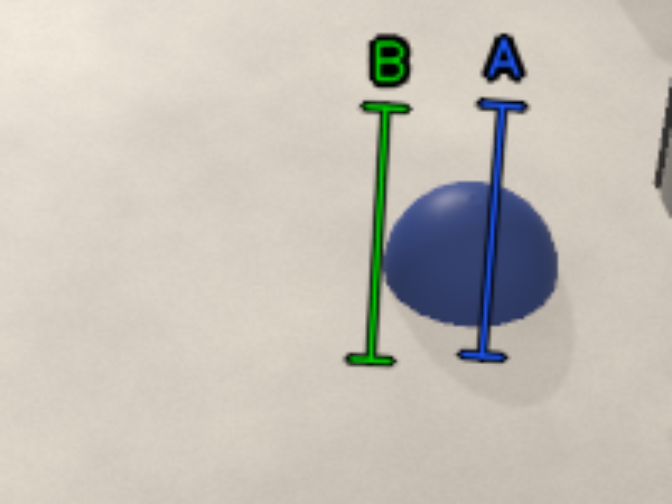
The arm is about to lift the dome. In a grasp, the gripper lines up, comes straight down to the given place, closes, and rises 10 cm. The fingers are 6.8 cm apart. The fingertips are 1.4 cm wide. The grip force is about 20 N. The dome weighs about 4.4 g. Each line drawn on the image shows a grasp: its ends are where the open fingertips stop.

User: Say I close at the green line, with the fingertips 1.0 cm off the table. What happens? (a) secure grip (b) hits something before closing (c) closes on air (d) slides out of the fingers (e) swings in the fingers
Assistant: d
